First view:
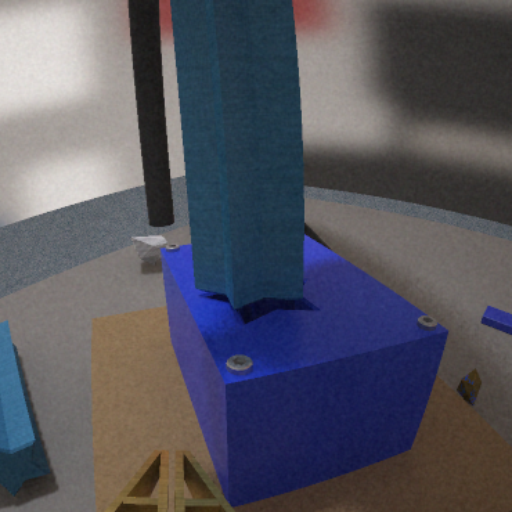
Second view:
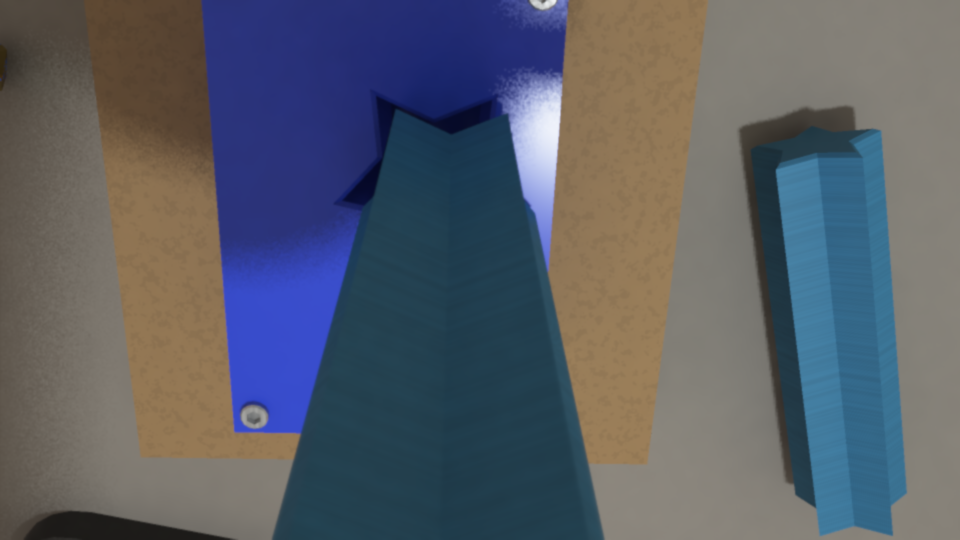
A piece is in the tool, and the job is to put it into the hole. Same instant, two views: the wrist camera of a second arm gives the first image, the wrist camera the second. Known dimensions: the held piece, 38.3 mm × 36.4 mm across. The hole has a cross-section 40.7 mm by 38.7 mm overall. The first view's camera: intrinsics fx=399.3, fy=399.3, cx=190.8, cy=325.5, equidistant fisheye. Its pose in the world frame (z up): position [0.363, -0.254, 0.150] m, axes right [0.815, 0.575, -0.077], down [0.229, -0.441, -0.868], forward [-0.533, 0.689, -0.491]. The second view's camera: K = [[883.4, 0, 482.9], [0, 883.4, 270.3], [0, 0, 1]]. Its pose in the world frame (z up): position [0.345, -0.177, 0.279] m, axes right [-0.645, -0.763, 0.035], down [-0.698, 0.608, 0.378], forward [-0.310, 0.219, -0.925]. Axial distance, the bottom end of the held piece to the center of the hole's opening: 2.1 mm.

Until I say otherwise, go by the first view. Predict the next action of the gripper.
Swing the piece's rear end 3° towards the camera, pivoting on its tip. Move the piece 4 mm right and 1 mm away from the camera. Then guide it straight in.
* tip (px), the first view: (251, 289)
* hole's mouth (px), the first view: (262, 293)
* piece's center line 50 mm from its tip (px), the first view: (246, 144)
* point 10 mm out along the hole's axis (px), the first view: (262, 267)
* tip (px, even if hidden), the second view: (450, 181)
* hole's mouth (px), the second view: (432, 176)
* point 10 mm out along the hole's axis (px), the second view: (431, 189)
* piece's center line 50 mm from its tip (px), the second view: (447, 280)
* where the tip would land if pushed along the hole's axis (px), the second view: (450, 179)
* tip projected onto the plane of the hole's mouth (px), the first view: (252, 294)
